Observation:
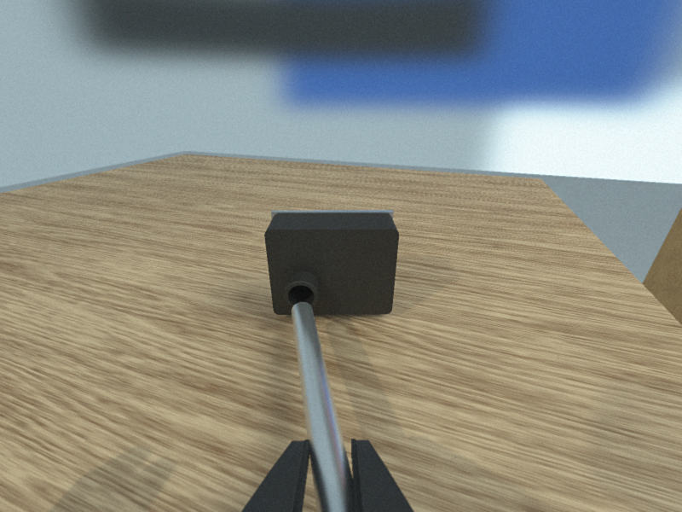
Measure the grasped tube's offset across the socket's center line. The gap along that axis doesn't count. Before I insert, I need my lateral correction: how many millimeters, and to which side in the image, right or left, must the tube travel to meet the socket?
2 mm, left
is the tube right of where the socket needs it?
yes
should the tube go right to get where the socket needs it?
no
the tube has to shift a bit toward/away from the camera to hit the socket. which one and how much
toward, 6 mm
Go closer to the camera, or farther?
Closer.
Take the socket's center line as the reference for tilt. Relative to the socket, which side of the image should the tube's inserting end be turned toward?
Right
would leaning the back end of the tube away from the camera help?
yes
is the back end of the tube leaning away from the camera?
no
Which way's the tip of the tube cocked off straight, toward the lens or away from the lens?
Away
